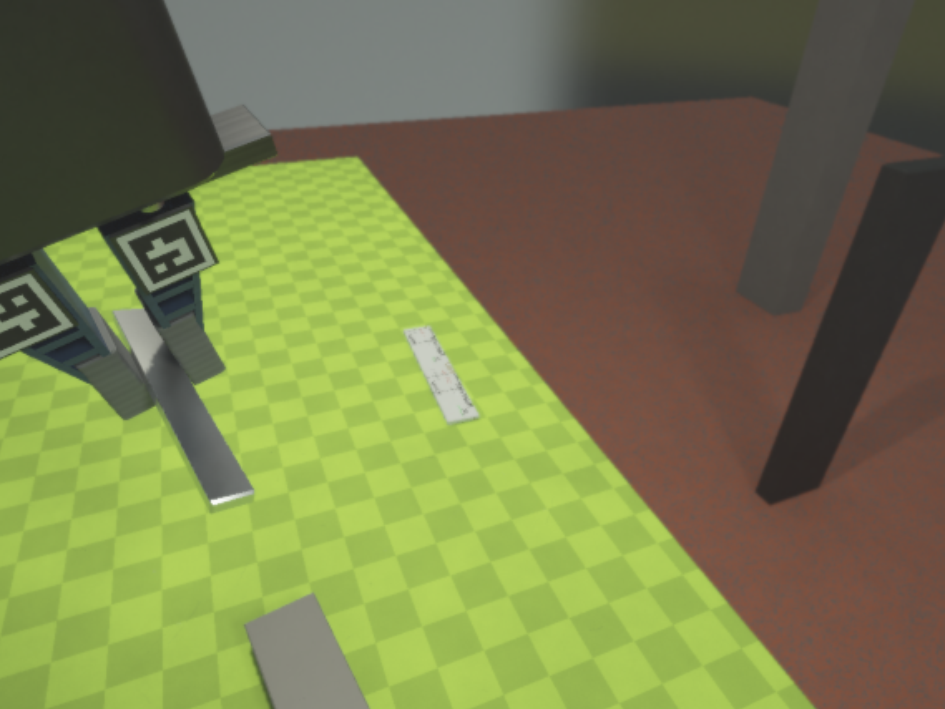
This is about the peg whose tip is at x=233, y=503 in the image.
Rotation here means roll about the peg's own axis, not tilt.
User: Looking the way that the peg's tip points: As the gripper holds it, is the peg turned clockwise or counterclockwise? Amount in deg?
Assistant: Counterclockwise, 25°
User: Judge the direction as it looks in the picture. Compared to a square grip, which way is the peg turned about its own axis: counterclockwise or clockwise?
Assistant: Clockwise
